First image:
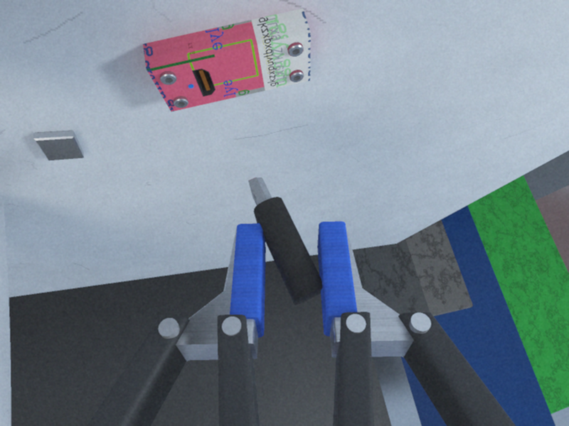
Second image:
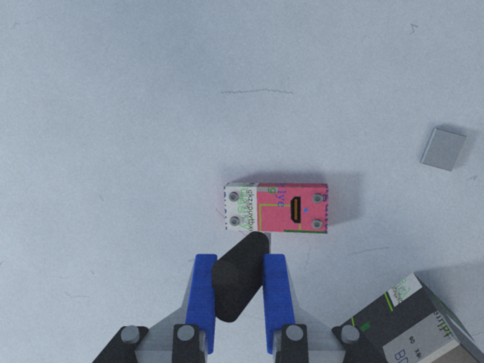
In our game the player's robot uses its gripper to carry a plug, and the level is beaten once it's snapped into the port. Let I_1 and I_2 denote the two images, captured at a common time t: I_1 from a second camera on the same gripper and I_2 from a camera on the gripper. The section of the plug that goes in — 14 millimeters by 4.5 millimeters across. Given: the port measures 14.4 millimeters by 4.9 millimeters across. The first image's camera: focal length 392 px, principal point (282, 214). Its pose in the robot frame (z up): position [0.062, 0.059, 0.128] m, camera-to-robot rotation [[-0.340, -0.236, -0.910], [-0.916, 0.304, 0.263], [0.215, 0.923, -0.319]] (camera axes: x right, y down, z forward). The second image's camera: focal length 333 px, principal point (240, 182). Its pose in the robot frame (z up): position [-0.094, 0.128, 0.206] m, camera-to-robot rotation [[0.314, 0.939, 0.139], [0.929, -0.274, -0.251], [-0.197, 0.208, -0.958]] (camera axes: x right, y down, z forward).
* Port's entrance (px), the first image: (205, 82)
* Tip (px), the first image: (256, 186)
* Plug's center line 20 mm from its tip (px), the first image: (283, 241)
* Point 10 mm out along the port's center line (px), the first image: (209, 105)
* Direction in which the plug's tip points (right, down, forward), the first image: [-0.42, -0.86, 0.29]
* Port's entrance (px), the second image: (295, 209)
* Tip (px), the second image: (265, 248)
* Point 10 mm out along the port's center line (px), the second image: (294, 215)
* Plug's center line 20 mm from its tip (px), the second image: (247, 267)
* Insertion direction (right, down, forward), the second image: [0.20, -0.21, 0.96]
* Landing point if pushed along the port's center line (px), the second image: (276, 214)
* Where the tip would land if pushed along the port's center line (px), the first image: (231, 70)

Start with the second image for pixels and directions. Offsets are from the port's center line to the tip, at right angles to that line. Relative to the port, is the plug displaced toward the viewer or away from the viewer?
Away from the viewer

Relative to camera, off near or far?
Far

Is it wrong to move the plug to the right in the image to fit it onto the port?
No

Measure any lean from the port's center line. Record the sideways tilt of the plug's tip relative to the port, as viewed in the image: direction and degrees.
Right, 12°

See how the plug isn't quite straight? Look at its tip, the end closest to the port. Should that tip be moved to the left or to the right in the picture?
Left

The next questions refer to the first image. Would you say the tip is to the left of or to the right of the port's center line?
Right

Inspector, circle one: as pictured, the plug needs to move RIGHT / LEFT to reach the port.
Left
